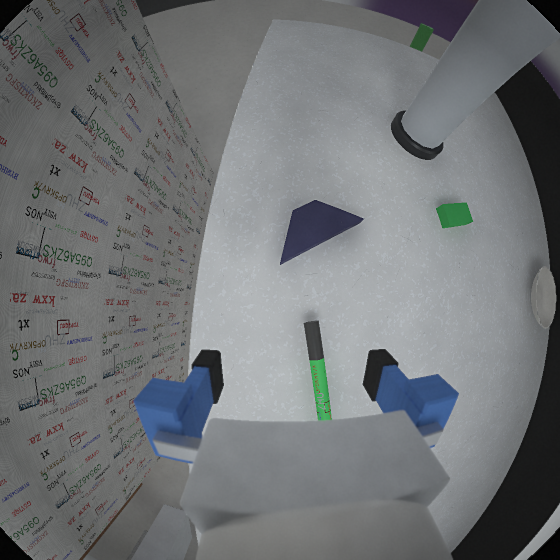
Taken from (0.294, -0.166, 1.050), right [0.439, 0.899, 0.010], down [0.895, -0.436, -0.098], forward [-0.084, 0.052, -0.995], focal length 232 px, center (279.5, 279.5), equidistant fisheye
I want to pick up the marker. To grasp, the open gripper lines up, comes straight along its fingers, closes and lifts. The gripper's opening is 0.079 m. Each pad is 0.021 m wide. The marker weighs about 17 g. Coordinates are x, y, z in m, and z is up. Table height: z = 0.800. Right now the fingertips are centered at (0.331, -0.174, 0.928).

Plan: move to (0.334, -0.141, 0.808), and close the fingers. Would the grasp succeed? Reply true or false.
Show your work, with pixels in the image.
Open fingertips: (278, 326) and (351, 326)
Their height above the table: 0.008 m
Way in: clear.
The fingers overlap it by 0.011 m from their tips.
Width at the pads: 0.017 m
Once gripped, the pads press on it head-on.
Weight: about 17 g
Center of mass: (320, 383)
The pads can hold that.
Answer: true

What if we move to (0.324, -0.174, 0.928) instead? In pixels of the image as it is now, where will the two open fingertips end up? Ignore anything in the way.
(215, 356) and (360, 356)

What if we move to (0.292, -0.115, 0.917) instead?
(287, 259) and (407, 263)

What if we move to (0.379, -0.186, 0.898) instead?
(249, 421) and (359, 417)

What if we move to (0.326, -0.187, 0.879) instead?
(220, 351) and (324, 353)
